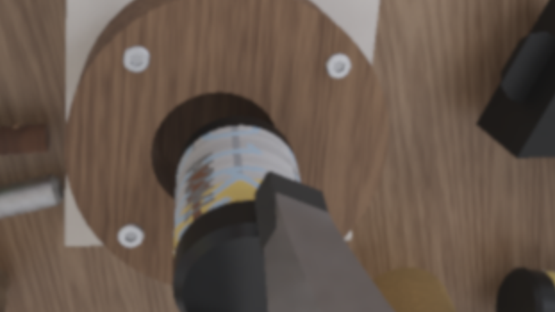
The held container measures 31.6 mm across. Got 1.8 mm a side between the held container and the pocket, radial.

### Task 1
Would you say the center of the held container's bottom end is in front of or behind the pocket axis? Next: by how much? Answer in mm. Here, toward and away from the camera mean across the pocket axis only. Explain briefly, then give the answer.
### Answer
Leading end at [236, 163], pocket at [216, 153]
Gap along the axis ≈ 2.1 mm
Pushed straight in, it lands at [235, 160]
Its miss has a component of 12.0 px away from the viewer
Scale that way ≈ 3.35 px/mm
Offset = 12.0 / 3.35 = 3.6 mm
Answer: behind, 3.6 mm

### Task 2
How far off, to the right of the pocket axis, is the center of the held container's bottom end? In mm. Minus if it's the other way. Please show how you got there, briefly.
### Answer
Leading end at [236, 163], pocket at [216, 153]
Gap along the axis ≈ 2.1 mm
Pushed straight in, it lands at [235, 160]
Its miss has a component of 16.4 px to the right
Scale that way ≈ 3.68 px/mm
Offset = 16.4 / 3.68 = 4.5 mm
Answer: +4.5

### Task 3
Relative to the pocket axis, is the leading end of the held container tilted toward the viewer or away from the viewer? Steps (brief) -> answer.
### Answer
Leading end at [236, 163]
50 mm back along its center line: [248, 289]
If it were straight, that would be at [262, 261]
The difference has a component of 24.5 px away from the viewer
At about 4.15 px/mm, that's 24.5 / 4.15 = 5.9 mm
Its back end leans asin(5.9 / 50) = 7° that way, so its leading end points toward the viewer
Answer: toward

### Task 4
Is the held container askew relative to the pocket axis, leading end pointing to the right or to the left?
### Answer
right

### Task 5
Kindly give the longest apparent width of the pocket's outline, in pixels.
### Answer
130 px

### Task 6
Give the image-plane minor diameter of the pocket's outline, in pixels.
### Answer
118 px

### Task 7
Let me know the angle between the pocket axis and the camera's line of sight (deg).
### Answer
23°

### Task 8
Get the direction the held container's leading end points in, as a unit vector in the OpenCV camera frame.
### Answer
[-0.14, -0.40, 0.91]
